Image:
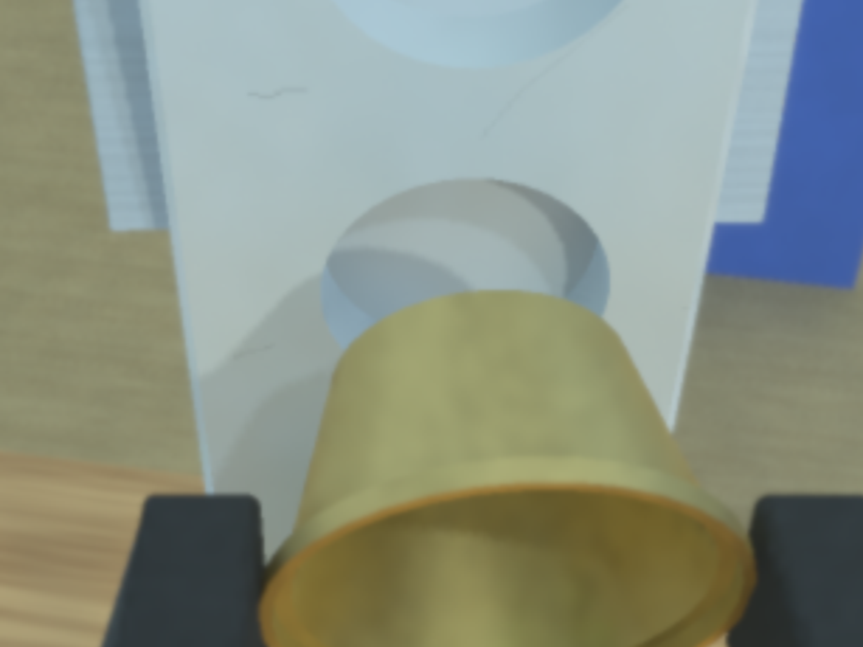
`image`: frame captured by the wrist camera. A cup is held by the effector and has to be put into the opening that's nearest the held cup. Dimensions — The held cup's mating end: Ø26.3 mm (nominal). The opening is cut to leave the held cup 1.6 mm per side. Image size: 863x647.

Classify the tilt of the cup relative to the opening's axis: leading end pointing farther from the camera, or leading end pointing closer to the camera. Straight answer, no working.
closer
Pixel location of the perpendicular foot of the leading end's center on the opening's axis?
(477, 432)
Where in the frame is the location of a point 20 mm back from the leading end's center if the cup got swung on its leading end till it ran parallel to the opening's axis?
(498, 569)
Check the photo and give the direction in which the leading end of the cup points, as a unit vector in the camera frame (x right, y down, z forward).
[-0.06, -0.77, 0.64]
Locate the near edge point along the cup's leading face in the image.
(472, 290)
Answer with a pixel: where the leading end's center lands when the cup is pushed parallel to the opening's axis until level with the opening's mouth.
(466, 245)
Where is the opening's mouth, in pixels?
(465, 293)
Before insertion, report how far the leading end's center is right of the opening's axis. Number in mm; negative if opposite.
0.6
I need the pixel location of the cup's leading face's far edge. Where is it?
(486, 462)
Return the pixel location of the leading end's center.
(480, 384)
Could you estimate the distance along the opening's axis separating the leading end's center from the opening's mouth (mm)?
18.9 mm
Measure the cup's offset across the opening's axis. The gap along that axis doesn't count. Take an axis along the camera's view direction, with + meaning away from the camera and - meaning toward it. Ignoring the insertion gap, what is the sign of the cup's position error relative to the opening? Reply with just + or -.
-
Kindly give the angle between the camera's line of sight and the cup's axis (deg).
55°
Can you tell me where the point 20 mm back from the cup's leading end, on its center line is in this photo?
(504, 590)
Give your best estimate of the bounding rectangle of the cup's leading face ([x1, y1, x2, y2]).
[332, 289, 628, 464]
